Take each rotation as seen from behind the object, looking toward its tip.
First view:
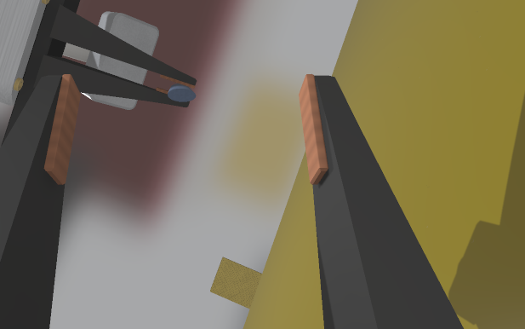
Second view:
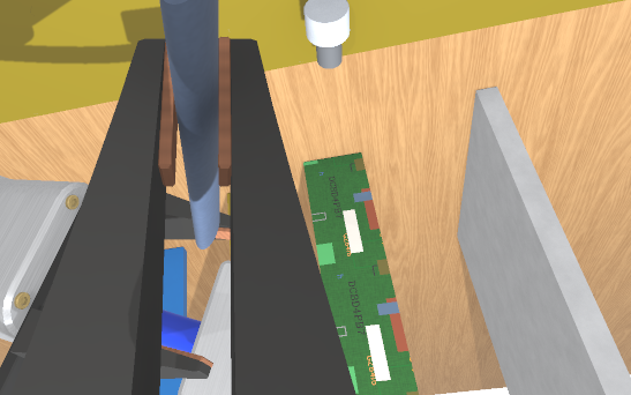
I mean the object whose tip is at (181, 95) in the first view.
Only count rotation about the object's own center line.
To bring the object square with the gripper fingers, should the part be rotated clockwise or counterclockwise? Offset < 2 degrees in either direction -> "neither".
Counterclockwise
